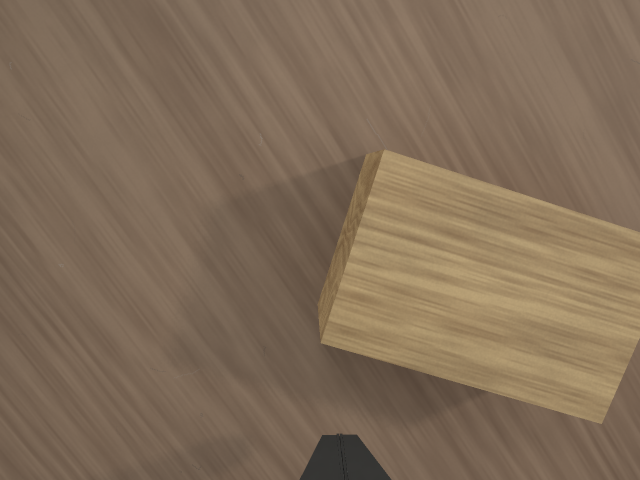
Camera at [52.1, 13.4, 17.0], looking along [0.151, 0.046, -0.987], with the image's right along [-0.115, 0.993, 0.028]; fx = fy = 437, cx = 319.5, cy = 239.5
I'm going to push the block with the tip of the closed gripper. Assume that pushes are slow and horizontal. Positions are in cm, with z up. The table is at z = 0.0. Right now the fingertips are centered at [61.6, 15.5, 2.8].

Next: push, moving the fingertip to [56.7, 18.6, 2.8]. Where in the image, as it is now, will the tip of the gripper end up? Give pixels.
[443, 324]

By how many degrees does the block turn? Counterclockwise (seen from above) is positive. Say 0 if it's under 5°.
0
